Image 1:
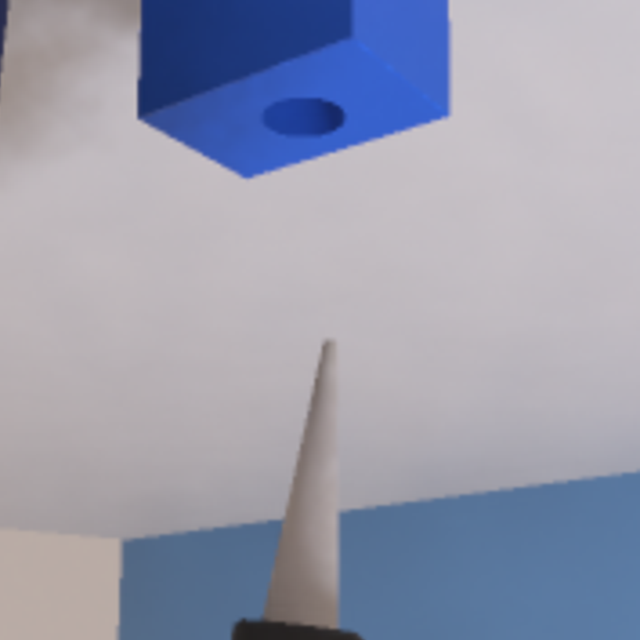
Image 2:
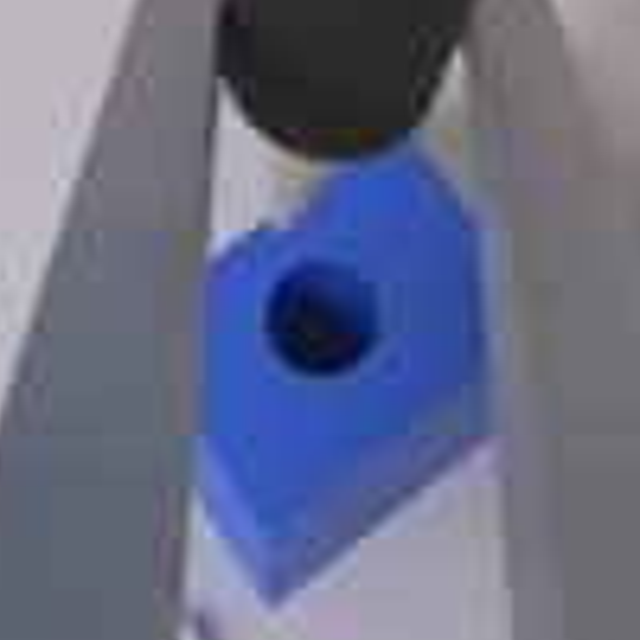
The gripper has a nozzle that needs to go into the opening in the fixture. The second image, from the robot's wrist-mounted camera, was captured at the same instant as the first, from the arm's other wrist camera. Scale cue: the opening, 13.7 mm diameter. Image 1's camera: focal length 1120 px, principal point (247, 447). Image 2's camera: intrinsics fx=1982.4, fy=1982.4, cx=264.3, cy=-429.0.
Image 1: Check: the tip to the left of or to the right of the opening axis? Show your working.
Tip at (330, 341), opening at (303, 118)
Gap along the axis ≈ 37.5 mm
Pushed straight in, it lands at (332, 114)
Its miss has a component of 28.5 px to the right
Scale that way ≈ 6.22 px/mm
Offset = 28.5 / 6.22 = 4.6 mm
Answer: Right
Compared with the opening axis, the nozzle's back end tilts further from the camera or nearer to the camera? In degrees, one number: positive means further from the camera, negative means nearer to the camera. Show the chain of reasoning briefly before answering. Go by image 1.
If it were straight, the nozzle would be seen about 74° from end-on
It's seen about 74° from end-on
Its back end leans 74 - 74 = 0°
Answer: 0
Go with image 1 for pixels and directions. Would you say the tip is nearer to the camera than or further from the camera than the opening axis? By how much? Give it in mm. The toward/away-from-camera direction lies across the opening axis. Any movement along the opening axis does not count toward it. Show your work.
Image 1: tip at (330, 341), opening at (303, 118)
Image 2: tip at (281, 220), opening at (321, 317)
Let g be the gap along the axis, d the offset away from image 1's camera, and s the offset to the right in image 1
s ≈ 4.6 mm
In image 1 it looks 33.0 mm out along the axis: 0.89 g + 0.45 d - 0.01 s = 33.0
In image 2 it looks 9.3 mm out along the axis: 0.28 g + 0.96 d - 0.06 s = 9.3
Solving: g = 37.6 mm, d = -1.0 mm
Answer: 1.0 mm nearer
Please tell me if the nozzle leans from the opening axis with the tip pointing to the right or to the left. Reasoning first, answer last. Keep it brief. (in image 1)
Tip at (330, 341)
30 mm back along its center line: (309, 534)
If it were straight, that would be at (329, 536)
The difference has a component of 20.3 px to the left
At about 6.7 px/mm, that's 20.3 / 6.7 = 3.0 mm
Its back end leans asin(3.0 / 30) = 6° that way, so its tip points to the right
Answer: Right
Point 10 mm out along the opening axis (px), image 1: (303, 176)
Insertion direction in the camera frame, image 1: [0.02, -0.98, 0.18]
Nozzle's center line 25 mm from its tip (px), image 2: (307, 133)
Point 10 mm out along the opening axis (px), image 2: (322, 291)
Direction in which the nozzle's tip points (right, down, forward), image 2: [-0.09, 0.59, 0.80]
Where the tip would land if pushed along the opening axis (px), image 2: (283, 326)
